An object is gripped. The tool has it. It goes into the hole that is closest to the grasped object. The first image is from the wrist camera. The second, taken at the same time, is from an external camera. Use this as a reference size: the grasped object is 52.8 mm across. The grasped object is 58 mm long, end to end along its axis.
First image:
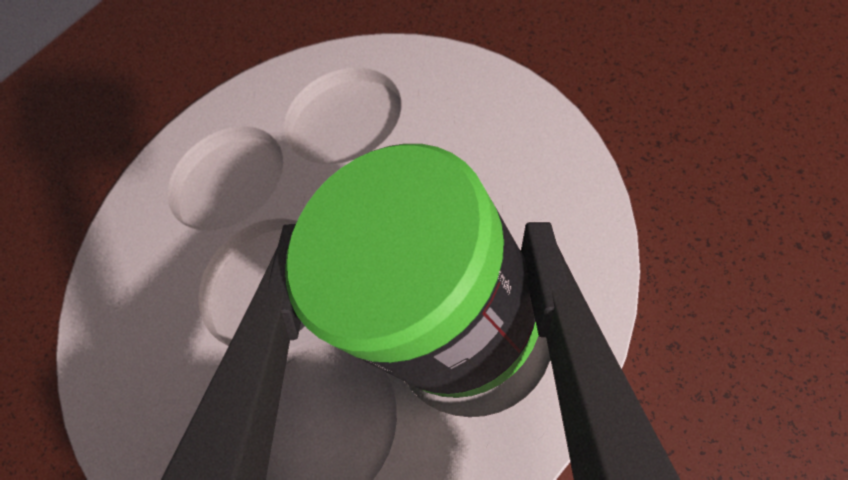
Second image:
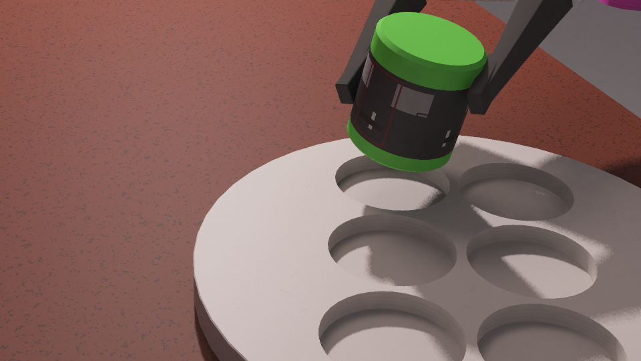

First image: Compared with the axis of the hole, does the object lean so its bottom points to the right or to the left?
Right
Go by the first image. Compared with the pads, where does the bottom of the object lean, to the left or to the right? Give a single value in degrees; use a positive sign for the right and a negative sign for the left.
+23
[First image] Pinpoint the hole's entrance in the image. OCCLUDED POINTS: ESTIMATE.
(470, 332)
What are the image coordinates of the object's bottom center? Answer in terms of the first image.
(460, 314)
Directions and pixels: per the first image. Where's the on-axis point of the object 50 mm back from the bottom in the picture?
(392, 249)
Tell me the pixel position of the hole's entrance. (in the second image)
(392, 180)
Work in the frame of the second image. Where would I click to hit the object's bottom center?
(398, 142)
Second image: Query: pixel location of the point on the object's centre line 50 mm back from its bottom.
(427, 53)
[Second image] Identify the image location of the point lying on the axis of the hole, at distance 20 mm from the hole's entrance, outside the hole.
(396, 145)
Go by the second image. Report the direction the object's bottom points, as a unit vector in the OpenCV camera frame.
[-0.23, 0.80, 0.56]
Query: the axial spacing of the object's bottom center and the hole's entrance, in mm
21.5 mm
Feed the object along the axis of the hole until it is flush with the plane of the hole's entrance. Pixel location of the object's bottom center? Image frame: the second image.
(394, 180)
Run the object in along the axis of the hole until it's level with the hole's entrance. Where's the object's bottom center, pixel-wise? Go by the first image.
(468, 334)
